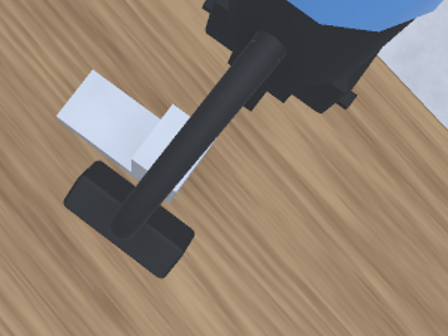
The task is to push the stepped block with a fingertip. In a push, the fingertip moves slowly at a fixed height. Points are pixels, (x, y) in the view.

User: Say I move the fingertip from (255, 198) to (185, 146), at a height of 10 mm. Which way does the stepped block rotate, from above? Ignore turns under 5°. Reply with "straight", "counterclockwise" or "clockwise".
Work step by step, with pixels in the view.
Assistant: In the view, it goes mostly left.
The center of mass is at (152, 146). Projected to the push's height, it's at (151, 151).
The push's line passes above the center of mass.
Pushing left, above the center of mass, turns it counterclockwise.
Answer: counterclockwise
